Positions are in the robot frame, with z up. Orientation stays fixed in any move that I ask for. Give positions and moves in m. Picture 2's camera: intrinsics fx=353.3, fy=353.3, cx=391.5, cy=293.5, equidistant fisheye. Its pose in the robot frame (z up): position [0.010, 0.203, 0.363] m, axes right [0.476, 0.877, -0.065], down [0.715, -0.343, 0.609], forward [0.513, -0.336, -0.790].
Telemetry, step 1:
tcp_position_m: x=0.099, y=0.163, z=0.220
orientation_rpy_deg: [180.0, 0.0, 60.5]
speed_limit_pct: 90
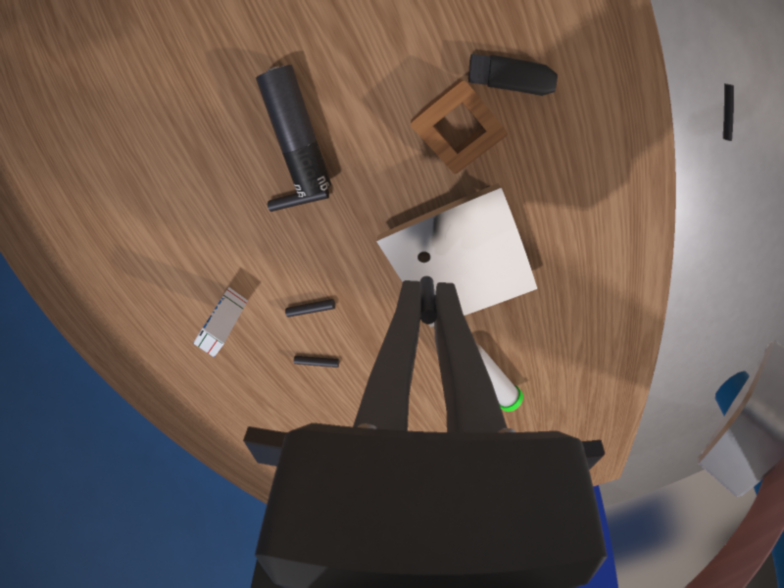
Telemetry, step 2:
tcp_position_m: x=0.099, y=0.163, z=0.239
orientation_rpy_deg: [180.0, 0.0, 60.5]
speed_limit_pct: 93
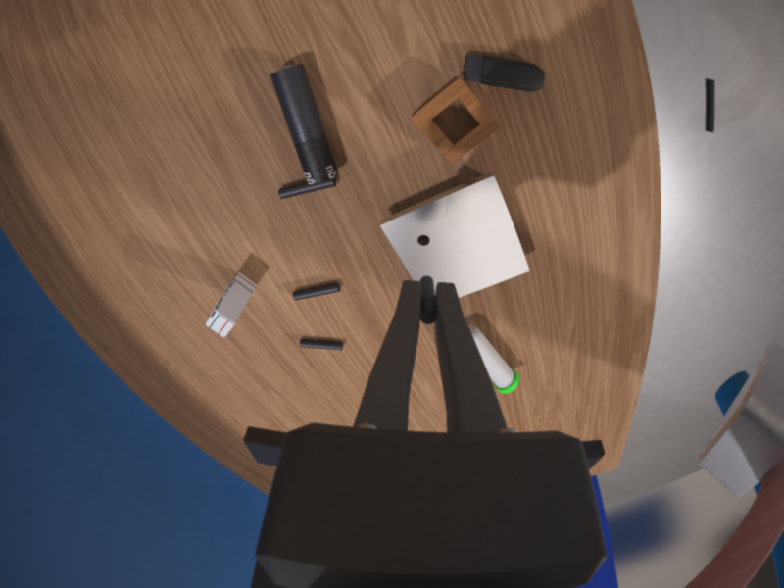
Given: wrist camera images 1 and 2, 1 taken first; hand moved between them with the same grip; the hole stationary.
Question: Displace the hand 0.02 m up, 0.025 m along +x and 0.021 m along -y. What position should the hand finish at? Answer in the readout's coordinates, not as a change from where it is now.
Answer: x=0.124, y=0.142, z=0.259
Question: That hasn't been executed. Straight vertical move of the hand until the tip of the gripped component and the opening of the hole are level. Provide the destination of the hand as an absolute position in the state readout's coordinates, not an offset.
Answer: x=0.099, y=0.163, z=0.202
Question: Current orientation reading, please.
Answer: [180.0, 0.0, 60.5]
